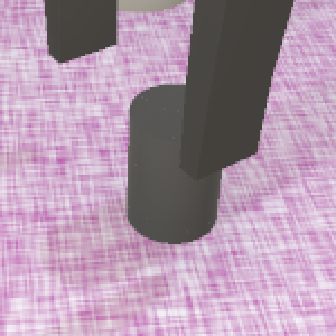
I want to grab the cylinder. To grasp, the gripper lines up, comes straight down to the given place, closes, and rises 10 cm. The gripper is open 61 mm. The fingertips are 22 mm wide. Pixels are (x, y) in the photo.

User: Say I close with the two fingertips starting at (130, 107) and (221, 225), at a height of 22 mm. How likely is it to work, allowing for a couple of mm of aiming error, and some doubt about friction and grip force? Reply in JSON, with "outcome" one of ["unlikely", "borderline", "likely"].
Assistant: {"outcome": "likely"}
